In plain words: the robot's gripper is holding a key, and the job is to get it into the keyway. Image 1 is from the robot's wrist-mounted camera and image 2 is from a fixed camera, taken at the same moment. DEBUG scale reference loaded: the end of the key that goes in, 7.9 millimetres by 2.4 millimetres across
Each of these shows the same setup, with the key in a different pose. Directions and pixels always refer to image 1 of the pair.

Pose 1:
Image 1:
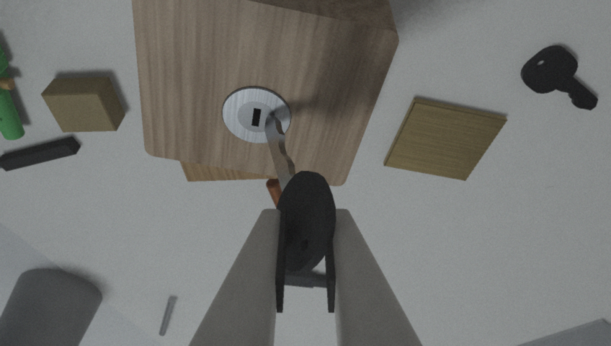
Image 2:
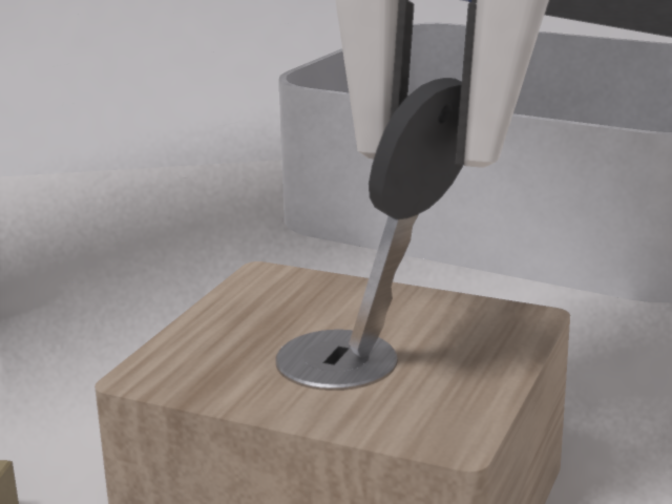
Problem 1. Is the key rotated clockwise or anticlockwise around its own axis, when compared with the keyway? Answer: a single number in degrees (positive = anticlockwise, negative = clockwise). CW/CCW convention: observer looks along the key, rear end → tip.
-16.9
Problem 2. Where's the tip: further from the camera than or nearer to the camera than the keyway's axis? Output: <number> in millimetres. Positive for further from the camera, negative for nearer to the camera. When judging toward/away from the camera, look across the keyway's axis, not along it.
-1.7

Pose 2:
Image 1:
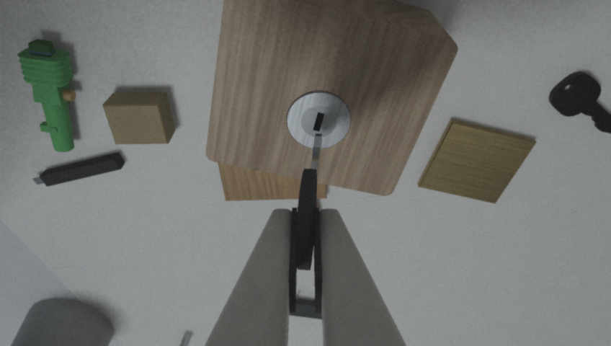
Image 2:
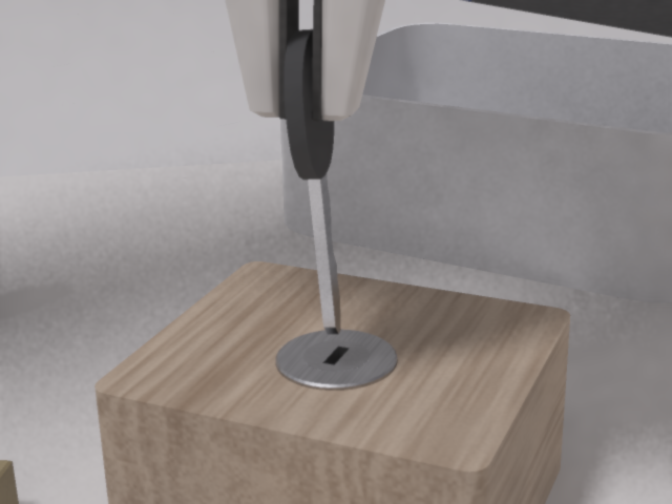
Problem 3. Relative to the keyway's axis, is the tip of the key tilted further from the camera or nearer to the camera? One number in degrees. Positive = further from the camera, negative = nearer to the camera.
1.0
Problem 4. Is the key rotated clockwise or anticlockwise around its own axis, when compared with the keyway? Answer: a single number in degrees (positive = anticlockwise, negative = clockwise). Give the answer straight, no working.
13.4
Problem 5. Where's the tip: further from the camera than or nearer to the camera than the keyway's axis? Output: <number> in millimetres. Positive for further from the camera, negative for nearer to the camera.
2.5

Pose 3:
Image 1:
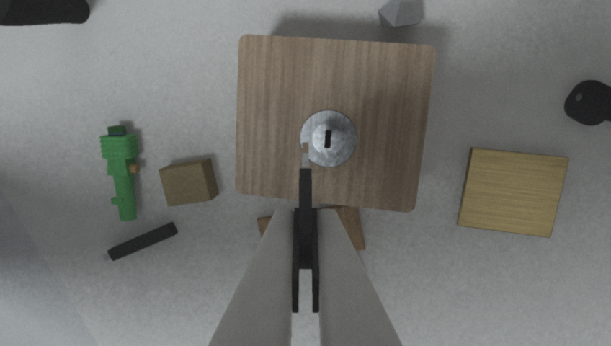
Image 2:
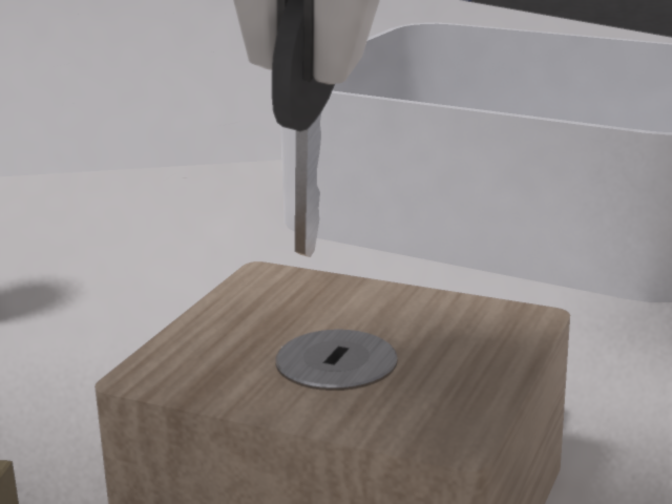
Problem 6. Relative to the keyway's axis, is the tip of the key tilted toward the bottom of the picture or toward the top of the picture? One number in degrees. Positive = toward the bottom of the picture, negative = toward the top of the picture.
-16.4
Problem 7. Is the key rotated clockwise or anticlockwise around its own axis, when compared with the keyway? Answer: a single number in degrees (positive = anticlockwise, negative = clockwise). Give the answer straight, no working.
2.5
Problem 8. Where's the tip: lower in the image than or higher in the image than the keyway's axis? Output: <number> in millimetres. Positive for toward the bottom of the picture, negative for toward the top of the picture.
-1.2

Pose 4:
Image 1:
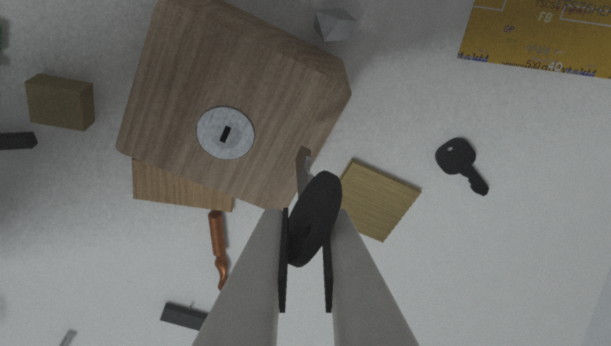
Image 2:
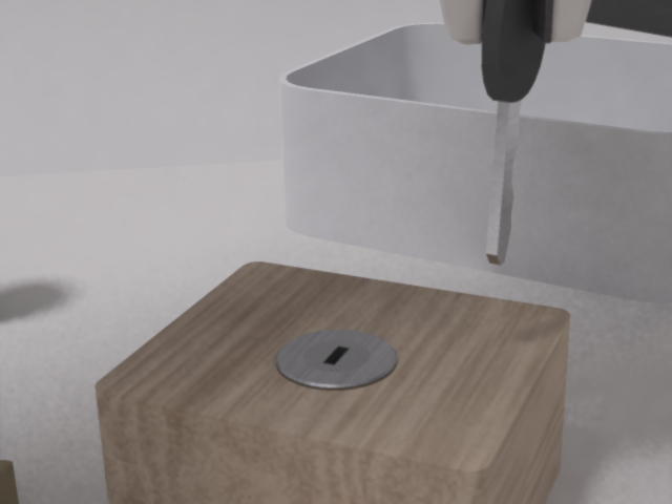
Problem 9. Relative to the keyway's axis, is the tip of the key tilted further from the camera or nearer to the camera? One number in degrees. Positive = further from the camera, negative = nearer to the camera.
3.5
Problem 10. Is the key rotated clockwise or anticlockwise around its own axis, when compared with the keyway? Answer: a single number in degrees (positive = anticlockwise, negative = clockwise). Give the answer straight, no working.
-4.8
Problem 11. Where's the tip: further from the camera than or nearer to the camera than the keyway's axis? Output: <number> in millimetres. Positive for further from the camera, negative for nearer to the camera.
-10.3

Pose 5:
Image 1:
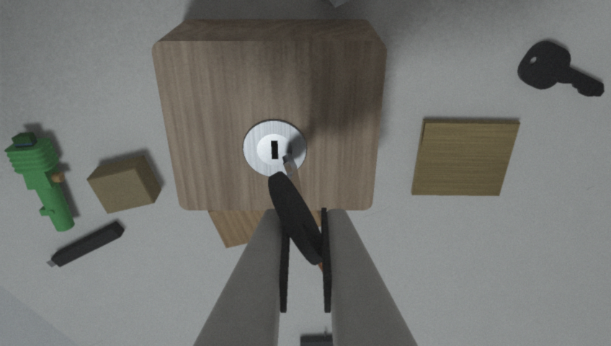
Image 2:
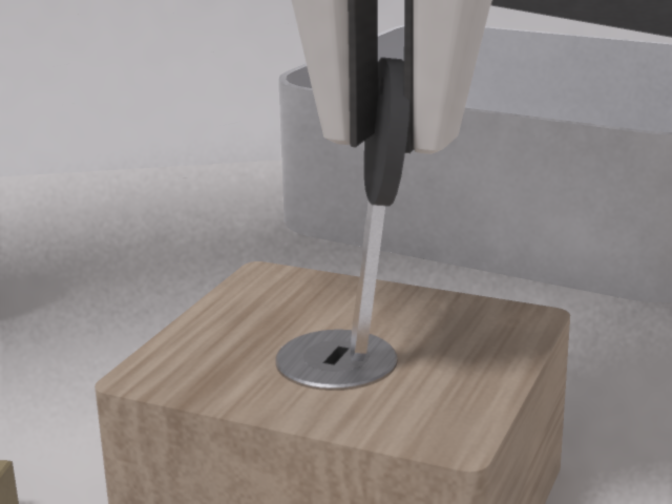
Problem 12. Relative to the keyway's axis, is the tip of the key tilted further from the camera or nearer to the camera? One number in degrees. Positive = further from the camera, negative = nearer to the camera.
6.9
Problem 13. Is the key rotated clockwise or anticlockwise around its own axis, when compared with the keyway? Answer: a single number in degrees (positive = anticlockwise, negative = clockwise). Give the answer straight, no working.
29.1
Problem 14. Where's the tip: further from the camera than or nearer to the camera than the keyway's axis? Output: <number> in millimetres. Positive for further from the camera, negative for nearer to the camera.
1.4
